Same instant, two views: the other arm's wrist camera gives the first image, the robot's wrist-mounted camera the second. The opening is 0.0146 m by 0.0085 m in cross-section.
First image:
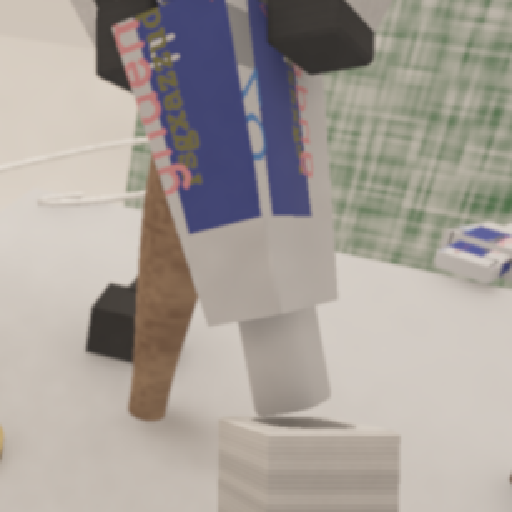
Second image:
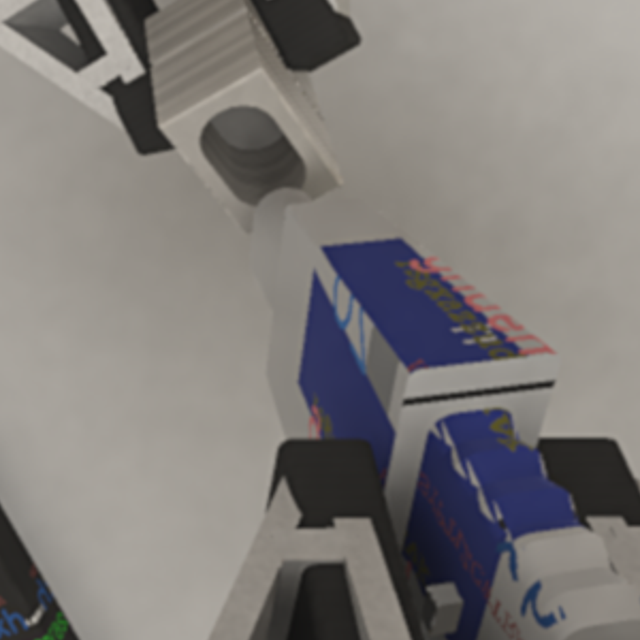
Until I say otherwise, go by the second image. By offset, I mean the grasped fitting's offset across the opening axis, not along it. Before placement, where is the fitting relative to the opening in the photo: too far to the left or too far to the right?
It's too far to the right.
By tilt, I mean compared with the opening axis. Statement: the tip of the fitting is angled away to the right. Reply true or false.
false
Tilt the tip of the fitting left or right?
Right
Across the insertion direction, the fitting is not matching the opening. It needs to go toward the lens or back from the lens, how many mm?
Toward the lens, 10 mm.
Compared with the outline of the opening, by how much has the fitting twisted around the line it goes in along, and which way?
Clockwise, 35.8°.
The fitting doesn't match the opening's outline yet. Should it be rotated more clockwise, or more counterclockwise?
It should be rotated more counterclockwise.
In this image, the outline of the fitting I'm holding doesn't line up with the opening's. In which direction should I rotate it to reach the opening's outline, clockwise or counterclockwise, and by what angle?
Counterclockwise, 35.8°.
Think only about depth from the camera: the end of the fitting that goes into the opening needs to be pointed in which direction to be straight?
Toward the camera
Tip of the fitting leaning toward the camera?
No
